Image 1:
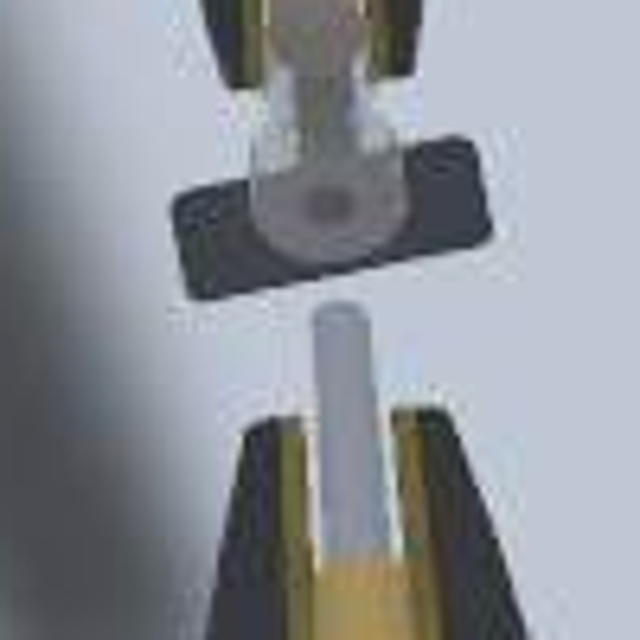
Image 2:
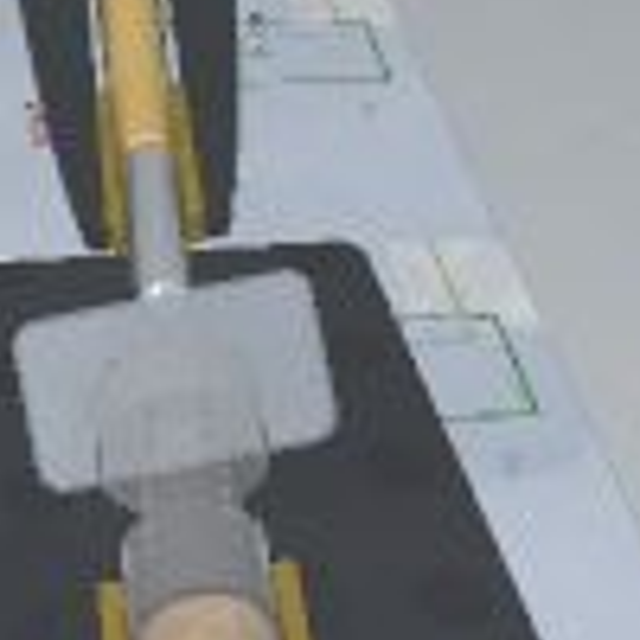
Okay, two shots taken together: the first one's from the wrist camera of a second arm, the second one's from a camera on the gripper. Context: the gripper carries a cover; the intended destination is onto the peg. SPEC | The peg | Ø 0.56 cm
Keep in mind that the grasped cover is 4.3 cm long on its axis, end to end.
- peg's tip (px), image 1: (339, 316)
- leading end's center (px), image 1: (328, 205)
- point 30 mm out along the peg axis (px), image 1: (324, 125)
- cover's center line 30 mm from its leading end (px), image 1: (316, 50)
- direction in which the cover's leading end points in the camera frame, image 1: [0.05, 0.61, -0.79]
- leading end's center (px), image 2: (175, 399)
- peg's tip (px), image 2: (166, 305)
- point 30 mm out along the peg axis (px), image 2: (188, 482)
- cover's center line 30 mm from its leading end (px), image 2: (203, 621)
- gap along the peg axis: 27 mm
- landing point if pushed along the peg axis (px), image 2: (156, 243)
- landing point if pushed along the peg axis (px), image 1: (342, 384)
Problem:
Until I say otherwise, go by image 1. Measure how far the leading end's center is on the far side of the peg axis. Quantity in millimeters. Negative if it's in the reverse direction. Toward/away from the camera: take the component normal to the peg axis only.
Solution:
+9
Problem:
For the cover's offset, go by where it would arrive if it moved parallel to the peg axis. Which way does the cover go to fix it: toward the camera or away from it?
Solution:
Toward the camera, 9 mm.
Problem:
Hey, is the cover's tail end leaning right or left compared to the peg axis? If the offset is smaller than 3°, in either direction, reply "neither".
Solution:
neither
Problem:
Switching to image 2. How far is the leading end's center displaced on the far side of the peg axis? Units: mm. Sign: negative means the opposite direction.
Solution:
-9
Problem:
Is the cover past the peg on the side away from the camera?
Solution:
No
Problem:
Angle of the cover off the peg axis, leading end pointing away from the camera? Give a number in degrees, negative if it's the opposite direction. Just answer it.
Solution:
0.0
